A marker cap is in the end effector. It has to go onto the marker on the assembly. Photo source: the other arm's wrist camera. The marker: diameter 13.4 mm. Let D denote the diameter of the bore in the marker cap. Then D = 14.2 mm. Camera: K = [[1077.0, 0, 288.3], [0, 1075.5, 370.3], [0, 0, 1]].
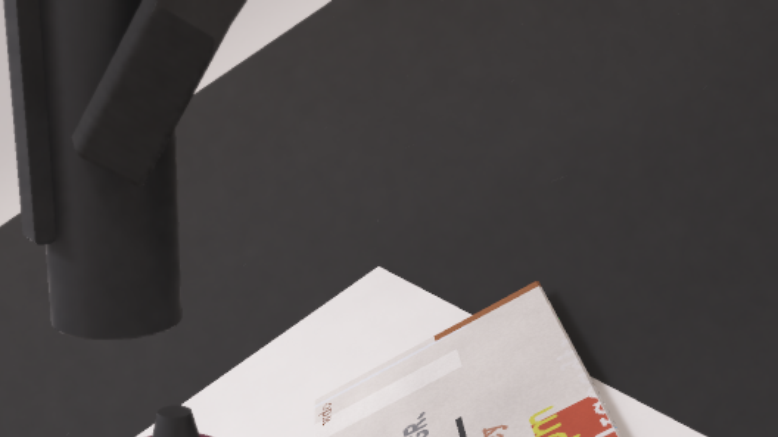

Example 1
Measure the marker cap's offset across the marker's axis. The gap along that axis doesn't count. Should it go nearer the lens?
Yes
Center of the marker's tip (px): x=174, y=411
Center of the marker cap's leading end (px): x=117, y=321
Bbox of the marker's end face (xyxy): [157, 405, 191, 417]
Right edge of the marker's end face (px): x=191, y=410
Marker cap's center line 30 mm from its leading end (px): x=103, y=73
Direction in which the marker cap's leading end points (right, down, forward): [0.00, 0.94, 0.33]
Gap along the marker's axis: 8 mm
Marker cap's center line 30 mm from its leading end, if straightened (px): x=103, y=73
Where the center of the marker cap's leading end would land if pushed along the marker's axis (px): x=120, y=381
